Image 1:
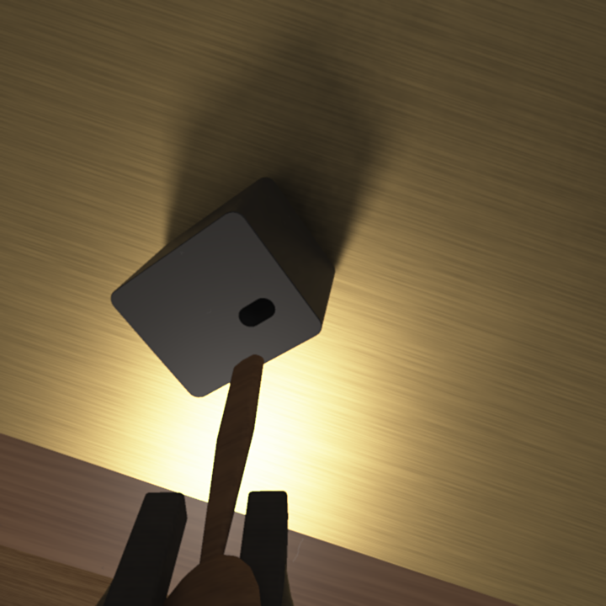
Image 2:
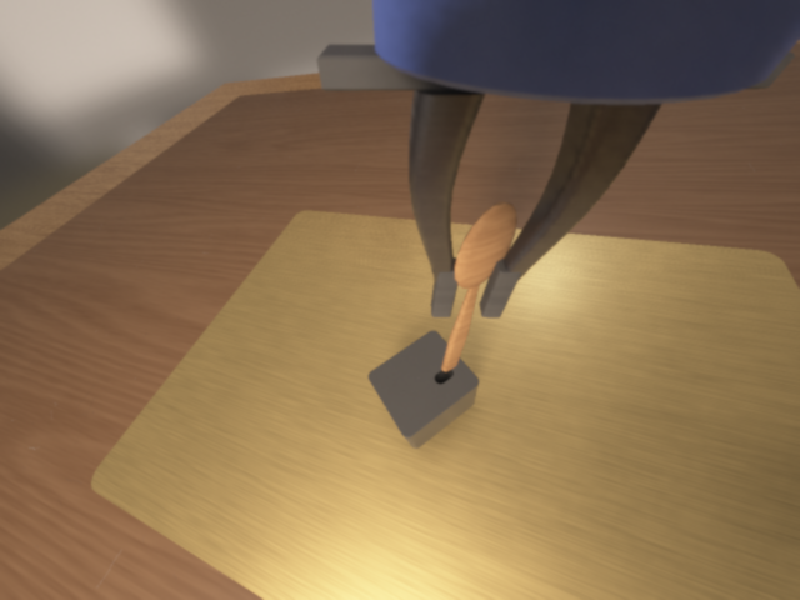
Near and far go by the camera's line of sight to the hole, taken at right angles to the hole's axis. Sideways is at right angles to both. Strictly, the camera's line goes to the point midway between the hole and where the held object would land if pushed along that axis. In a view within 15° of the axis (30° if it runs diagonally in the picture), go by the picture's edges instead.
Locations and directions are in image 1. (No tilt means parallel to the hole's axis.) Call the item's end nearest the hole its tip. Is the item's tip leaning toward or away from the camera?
It's leaning away from the camera.
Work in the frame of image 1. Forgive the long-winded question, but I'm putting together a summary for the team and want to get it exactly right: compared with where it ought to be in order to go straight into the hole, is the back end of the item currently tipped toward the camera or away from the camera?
Toward
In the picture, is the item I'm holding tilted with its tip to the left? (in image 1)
Yes
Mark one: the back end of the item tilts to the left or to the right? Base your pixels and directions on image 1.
right
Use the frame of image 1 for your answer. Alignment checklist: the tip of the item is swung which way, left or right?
left
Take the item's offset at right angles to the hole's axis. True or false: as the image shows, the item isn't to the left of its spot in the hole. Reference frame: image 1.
True
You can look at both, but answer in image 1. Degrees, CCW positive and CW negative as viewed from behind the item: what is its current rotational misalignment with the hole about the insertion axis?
-5°
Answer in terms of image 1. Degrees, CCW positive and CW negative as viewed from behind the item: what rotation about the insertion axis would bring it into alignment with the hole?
5°
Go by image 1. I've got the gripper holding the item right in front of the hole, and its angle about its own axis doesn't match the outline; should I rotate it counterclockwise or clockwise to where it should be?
Rotate it 5° counterclockwise.
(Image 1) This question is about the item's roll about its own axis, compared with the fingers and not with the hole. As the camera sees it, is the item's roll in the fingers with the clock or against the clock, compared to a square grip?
against the clock
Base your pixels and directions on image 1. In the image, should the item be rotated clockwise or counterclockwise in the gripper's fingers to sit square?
clockwise
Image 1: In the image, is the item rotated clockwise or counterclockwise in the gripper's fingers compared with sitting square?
counterclockwise
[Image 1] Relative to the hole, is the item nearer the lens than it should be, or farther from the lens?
Farther
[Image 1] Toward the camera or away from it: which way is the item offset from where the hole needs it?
Away
